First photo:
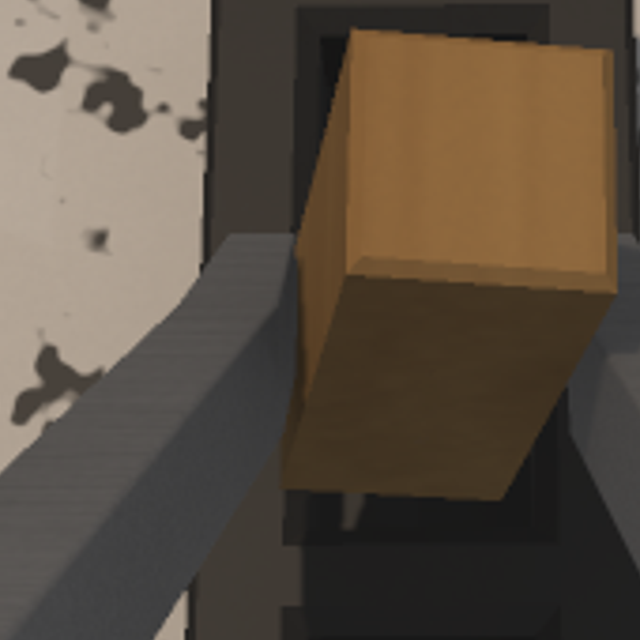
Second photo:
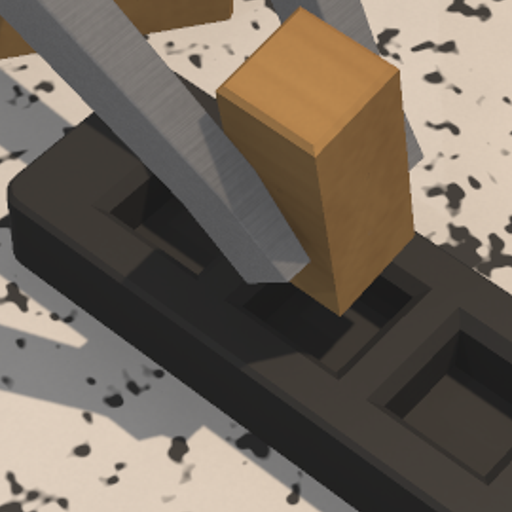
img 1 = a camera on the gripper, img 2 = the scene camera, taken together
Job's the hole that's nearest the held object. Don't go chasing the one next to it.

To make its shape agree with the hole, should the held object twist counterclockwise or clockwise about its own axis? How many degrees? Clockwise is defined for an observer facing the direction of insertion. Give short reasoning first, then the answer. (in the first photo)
Across its tip, its midline runs from x=293, y=388 to x=487, y=400
Matched to the hole, that would run from x=293, y=388 to x=487, y=399
So it's rolled about 1° clockwise
Answer: counterclockwise, 1 deg
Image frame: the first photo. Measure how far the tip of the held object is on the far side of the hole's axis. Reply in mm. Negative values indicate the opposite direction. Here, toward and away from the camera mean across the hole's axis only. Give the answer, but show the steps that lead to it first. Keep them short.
The first photo: tip at x=391, y=394, hole at x=421, y=414
The second photo: tip at x=333, y=248, hole at x=328, y=294
Let g be the gap along the axis, d the offset away from the first photo's camera, and s the offset to the right in the first photo
s ≈ -2.3 mm
In the first photo it looks 1.8 mm out along the axis: 0.36 g + 0.93 d + 0.01 s = 1.8
In the second photo it looks 6.8 mm out along the axis: 0.6 g - 0.42 d - 0.69 s = 6.8
Solving: g = 7.9 mm, d = -1.1 mm
Answer: -1.1
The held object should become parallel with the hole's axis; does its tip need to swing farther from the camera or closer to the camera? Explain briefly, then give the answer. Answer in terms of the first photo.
Tip at x=391, y=394
30 mm back along its center line: x=450, y=242
If it were straight, that would be at x=374, y=234
The difference has a component of 11.6 px closer to the camera
At about 13.33 px/mm, that's 11.6 / 13.33 = 0.9 mm
Its top leans asin(0.9 / 30) = 2° that way, so its tip points farther from the camera
Answer: closer
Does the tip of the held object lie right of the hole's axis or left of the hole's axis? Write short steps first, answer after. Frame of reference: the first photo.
Tip at x=391, y=394, hole at x=421, y=414
Gap along the axis ≈ 8.0 mm
Pushed straight in, it lands at x=394, y=429
Its miss has a component of 28.0 px left
Scale that way ≈ 12.27 px/mm
Offset = 28.0 / 12.27 = 2.3 mm
Answer: left
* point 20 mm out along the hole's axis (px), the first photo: x=414, y=319
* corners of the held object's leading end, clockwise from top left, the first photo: x=296, y=297, x=488, y=309, x=487, y=492, x=290, y=481
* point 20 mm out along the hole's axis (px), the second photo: x=334, y=210
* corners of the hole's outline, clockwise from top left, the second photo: x=242, y=298, x=320, y=226, x=414, y=289, x=336, y=365
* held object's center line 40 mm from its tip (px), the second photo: x=309, y=94
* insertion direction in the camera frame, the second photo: [-0.04, 0.62, 0.78]
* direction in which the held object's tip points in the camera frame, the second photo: [0.08, 0.52, 0.85]
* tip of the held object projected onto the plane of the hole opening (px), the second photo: x=331, y=280
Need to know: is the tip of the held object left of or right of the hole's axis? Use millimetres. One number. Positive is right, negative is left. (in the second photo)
0.2
